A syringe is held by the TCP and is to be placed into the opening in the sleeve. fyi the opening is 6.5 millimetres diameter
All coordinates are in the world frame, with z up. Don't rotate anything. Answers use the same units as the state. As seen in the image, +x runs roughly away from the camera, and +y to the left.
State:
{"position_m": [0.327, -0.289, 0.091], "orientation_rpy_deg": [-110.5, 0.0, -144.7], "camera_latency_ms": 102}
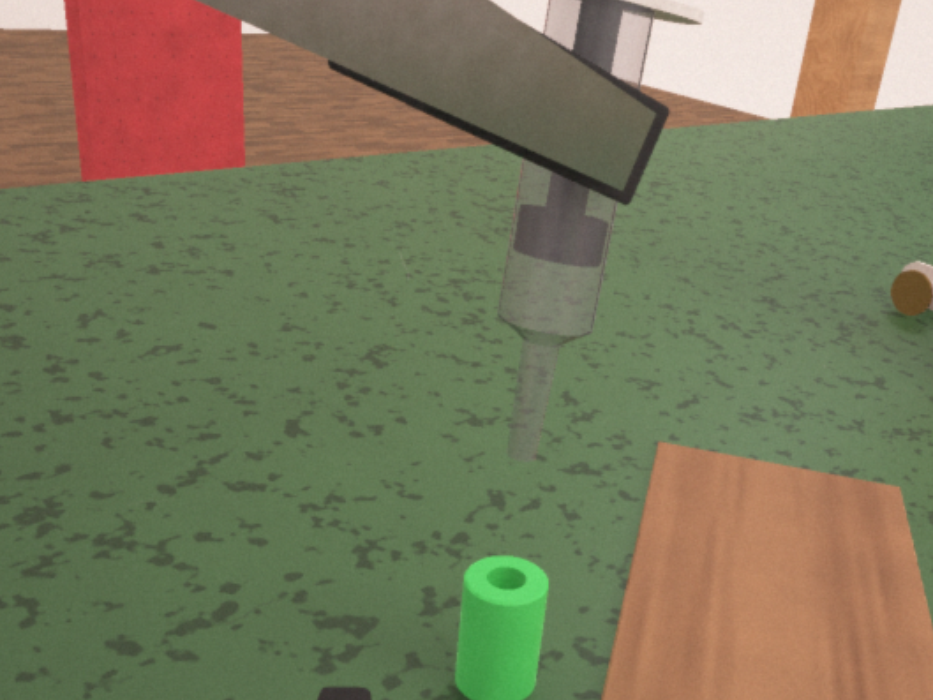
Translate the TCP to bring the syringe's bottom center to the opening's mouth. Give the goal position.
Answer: [0.325, -0.289, 0.069]
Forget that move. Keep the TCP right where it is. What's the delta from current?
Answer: [0.000, 0.000, 0.000]
